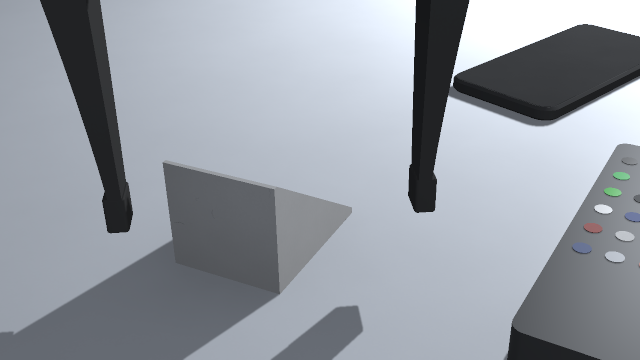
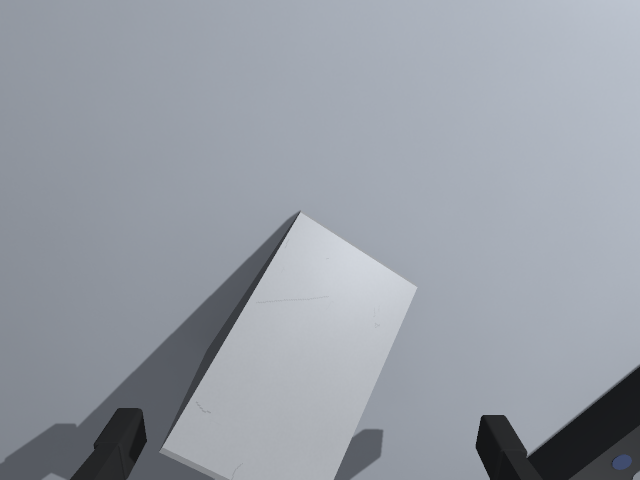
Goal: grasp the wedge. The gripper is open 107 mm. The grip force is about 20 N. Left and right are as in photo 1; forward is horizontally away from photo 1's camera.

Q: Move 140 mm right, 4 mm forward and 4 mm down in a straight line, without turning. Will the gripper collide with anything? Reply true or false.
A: true
